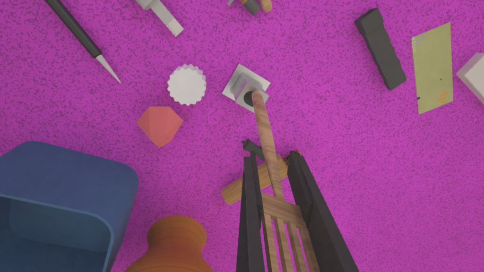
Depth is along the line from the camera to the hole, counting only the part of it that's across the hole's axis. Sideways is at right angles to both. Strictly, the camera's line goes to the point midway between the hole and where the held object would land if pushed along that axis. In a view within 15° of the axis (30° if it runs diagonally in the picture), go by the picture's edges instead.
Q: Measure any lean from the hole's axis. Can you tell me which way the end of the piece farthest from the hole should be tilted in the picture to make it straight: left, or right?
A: Right

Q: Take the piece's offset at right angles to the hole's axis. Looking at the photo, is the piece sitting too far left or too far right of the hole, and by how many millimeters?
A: Too far right, 4.9 mm

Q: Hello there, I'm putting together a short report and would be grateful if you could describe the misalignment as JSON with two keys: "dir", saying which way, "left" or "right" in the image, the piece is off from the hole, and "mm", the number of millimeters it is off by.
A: {"dir": "right", "mm": 4.9}

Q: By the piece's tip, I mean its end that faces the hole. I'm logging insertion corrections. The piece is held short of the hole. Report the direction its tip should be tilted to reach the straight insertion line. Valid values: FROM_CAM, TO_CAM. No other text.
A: FROM_CAM

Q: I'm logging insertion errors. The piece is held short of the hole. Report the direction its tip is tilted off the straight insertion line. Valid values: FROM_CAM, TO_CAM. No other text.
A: TO_CAM

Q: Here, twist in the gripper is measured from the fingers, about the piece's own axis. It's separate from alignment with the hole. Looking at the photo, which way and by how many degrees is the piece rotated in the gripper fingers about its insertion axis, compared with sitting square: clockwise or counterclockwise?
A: clockwise, 28°

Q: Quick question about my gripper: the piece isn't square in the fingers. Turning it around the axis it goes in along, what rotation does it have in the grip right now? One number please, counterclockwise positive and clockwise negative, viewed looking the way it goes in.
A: -28°

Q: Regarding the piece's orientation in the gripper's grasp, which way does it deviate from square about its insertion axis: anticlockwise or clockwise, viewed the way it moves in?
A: Clockwise

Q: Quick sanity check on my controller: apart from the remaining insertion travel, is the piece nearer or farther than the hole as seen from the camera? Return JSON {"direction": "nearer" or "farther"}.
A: {"direction": "nearer"}
